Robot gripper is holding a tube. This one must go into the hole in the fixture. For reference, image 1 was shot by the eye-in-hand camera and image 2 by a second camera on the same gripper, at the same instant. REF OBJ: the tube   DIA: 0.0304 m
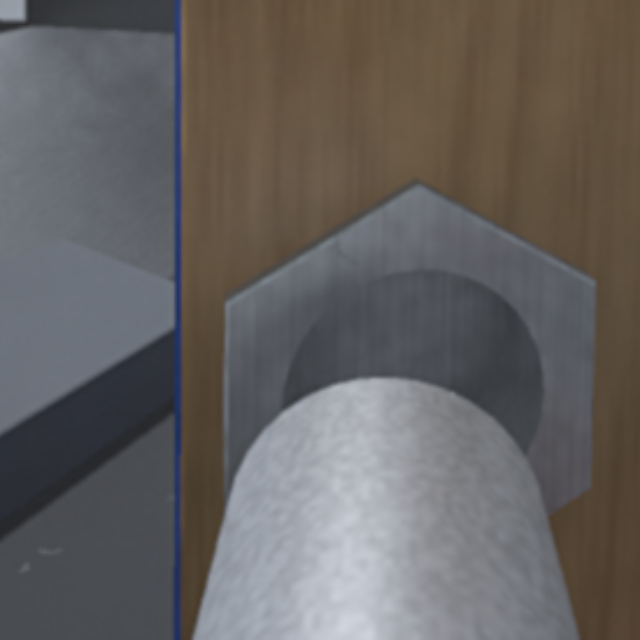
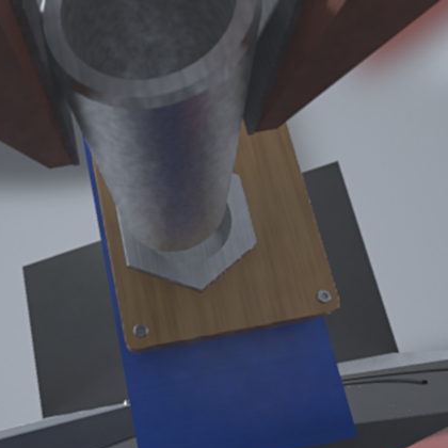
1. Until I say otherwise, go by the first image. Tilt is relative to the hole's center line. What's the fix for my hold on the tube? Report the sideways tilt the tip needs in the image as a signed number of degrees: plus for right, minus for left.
-8.5°
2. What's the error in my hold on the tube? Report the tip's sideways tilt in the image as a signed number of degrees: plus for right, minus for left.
8.5°
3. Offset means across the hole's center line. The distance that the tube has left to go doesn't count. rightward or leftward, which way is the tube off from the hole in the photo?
leftward
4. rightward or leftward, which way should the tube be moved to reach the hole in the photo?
rightward
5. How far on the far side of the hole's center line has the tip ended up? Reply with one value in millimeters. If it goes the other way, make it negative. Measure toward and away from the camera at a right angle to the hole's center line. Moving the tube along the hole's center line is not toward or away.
+0.2
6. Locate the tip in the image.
(385, 534)
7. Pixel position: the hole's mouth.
(415, 400)
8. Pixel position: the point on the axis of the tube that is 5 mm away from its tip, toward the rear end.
(386, 581)
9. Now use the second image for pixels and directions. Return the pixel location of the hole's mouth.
(185, 218)
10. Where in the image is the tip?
(172, 200)
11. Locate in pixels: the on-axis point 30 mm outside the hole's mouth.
(199, 161)
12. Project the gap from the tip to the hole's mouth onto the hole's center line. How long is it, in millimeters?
16.2 mm
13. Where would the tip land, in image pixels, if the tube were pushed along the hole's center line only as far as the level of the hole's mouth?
(168, 226)
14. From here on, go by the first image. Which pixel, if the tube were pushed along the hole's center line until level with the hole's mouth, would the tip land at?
(364, 419)
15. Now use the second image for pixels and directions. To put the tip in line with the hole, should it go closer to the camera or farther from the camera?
Farther
